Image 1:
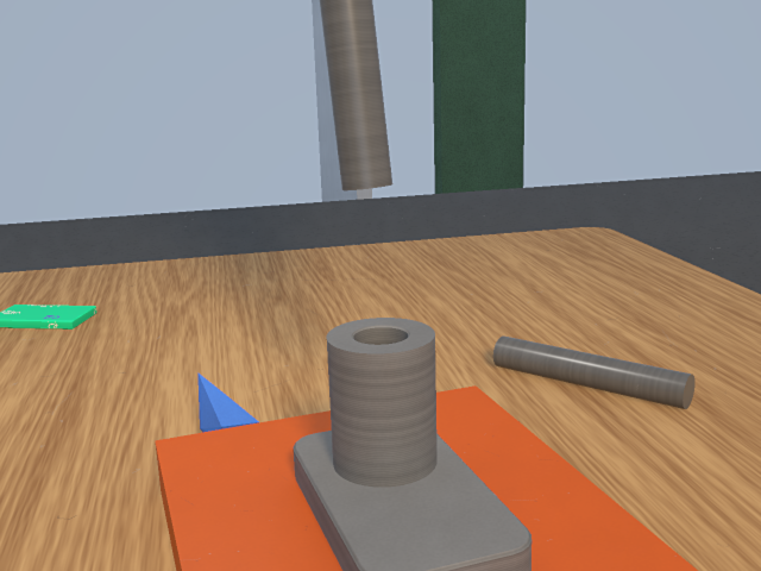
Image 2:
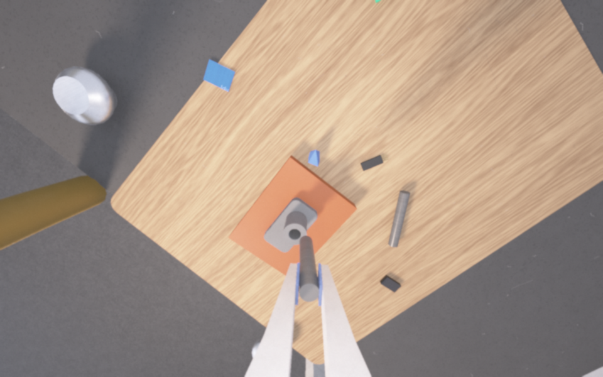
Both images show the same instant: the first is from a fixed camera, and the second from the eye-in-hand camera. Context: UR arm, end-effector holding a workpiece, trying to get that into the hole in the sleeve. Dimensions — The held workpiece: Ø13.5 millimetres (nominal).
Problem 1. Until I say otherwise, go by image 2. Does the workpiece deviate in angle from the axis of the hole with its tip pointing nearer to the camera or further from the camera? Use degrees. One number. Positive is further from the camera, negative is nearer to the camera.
+7
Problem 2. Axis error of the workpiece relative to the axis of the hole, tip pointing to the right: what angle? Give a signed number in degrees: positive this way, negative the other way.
-2
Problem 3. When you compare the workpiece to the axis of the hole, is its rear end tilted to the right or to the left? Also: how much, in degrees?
right, 2 degrees
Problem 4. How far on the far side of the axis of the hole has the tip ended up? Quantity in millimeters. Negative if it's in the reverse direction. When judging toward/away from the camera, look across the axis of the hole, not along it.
-12
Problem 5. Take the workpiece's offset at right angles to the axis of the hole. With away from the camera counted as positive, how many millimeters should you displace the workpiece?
12 mm
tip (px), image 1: [367, 187]
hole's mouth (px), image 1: [380, 334]
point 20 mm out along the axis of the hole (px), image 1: [378, 258]
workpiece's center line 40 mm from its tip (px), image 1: [349, 31]
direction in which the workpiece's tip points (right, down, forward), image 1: [0.11, 0.98, 0.18]
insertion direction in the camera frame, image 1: [0.03, 0.96, 0.28]
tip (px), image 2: [306, 241]
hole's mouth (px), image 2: [294, 234]
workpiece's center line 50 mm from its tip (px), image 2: [307, 268]
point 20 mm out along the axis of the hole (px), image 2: [293, 243]
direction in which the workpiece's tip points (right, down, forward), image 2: [-0.01, -0.19, 0.98]
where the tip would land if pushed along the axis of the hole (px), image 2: [306, 225]
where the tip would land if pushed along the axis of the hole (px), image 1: [372, 313]
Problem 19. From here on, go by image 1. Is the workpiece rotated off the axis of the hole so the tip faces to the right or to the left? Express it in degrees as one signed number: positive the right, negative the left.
+5
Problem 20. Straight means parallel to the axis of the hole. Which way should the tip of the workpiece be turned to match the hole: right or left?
Left
